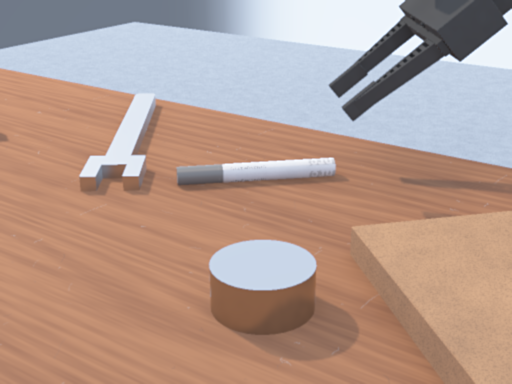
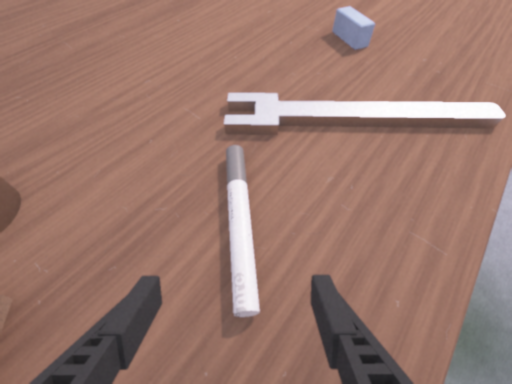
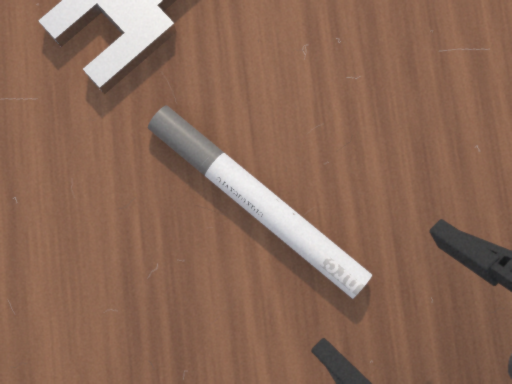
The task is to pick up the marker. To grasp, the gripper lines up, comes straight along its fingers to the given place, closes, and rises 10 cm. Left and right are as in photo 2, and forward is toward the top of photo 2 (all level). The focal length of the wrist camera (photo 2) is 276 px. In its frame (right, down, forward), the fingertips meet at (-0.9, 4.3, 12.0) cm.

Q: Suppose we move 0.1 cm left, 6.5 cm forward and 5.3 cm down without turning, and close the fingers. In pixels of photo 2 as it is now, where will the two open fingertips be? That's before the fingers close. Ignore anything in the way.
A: (198, 222) and (287, 221)

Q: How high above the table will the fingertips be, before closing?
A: 1.5 cm

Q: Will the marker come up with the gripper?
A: Yes.
